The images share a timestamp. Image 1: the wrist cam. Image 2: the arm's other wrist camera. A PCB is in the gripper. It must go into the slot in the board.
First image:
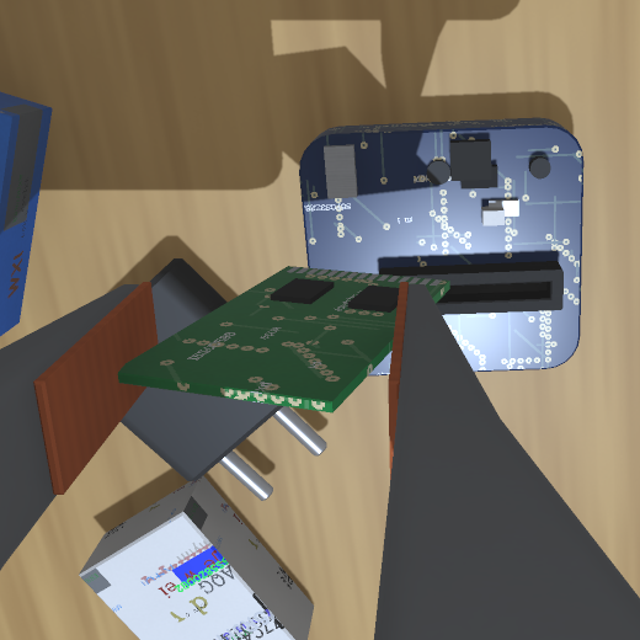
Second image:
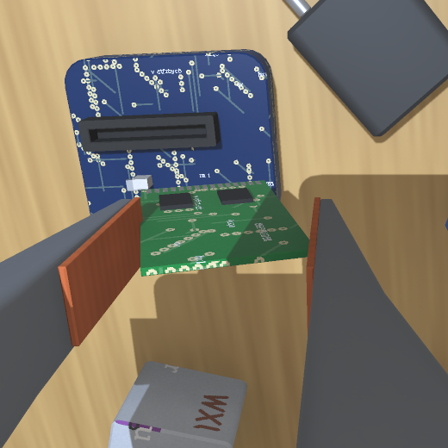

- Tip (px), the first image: (367, 276)
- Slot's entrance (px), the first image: (470, 293)
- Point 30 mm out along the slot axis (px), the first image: (478, 343)
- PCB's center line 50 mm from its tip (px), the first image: (230, 381)
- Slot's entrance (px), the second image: (147, 133)
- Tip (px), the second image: (204, 187)
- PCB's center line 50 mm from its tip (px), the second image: (229, 255)
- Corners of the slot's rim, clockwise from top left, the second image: (88, 129), (204, 125), (206, 137), (90, 142)
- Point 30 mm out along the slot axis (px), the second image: (110, 157)
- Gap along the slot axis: 21.6 mm
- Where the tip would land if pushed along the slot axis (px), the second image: (219, 167)
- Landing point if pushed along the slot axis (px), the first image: (374, 247)
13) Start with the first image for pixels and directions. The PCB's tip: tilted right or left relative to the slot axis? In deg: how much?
Right, 17.2 degrees
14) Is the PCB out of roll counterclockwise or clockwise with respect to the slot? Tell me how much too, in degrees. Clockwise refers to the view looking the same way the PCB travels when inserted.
Clockwise, 2.4 degrees
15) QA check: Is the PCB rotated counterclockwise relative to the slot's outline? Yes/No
No
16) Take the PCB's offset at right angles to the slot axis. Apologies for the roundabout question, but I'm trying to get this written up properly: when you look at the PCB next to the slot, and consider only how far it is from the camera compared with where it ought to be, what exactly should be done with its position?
Move it farther from the camera
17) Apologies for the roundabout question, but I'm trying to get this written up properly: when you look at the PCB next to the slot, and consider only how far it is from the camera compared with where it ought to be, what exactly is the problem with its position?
It's too close to the camera
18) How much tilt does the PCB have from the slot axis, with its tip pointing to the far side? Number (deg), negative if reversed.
-1.1
